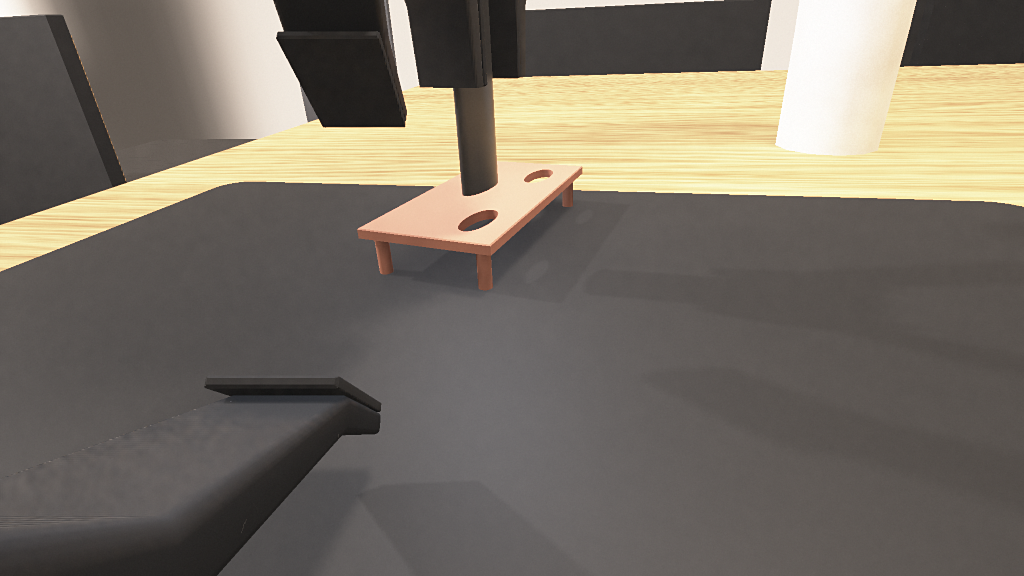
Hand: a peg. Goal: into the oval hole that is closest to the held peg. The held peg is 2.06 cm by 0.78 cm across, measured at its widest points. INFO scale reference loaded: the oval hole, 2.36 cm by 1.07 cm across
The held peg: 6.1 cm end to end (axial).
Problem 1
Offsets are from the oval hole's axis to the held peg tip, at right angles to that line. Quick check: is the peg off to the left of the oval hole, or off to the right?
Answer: It's off to the right.
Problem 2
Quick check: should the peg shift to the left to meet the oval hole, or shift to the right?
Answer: It should shift to the left.
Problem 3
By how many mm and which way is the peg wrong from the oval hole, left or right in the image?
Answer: 1.5 mm right
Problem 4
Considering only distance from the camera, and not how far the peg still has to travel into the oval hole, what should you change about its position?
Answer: Move it farther from the camera
